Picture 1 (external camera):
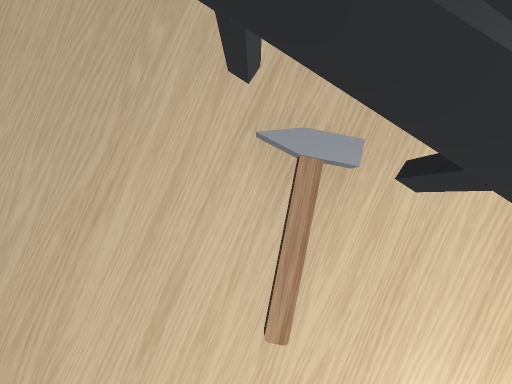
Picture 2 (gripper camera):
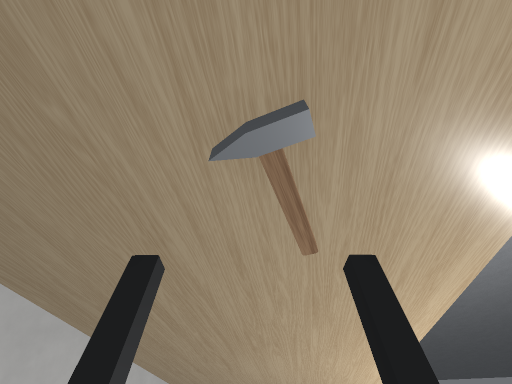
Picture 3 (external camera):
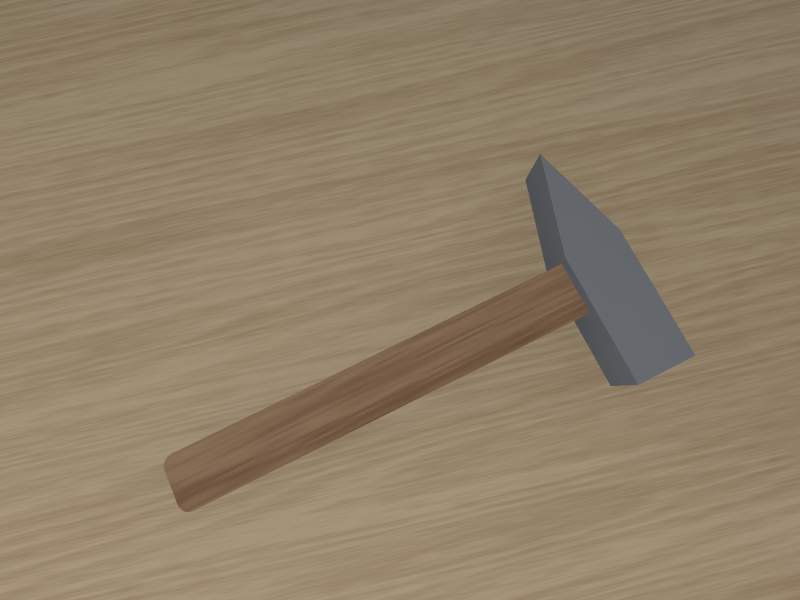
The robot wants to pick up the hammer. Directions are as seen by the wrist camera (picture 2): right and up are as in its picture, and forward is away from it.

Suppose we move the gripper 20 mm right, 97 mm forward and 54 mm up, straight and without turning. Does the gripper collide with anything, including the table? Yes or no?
No

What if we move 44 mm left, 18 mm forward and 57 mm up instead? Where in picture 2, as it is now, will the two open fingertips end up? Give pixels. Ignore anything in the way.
(96, 146) and (252, 147)

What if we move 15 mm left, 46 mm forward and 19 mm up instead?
(168, 211) and (295, 211)

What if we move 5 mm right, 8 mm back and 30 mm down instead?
(167, 335) and (364, 334)

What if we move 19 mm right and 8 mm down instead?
(203, 276) and (384, 276)

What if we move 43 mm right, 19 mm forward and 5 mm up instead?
(254, 241) and (408, 241)

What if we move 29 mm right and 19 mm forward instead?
(229, 250) and (383, 249)

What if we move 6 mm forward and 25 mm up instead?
(168, 206) and (339, 206)
